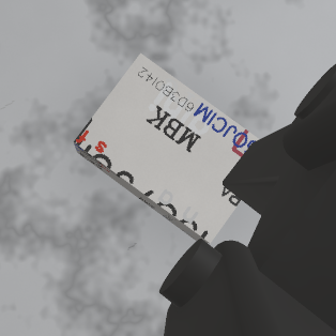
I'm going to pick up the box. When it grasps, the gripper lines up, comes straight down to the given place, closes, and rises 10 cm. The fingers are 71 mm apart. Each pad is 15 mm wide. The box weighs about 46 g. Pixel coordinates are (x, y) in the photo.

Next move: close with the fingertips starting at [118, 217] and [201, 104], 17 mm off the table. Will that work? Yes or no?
Yes
